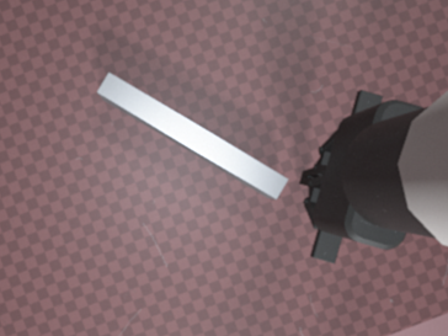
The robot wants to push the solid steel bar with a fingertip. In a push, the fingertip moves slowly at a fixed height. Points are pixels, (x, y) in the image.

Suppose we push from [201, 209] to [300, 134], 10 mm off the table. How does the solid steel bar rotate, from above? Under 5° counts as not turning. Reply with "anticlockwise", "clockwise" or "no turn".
anticlockwise
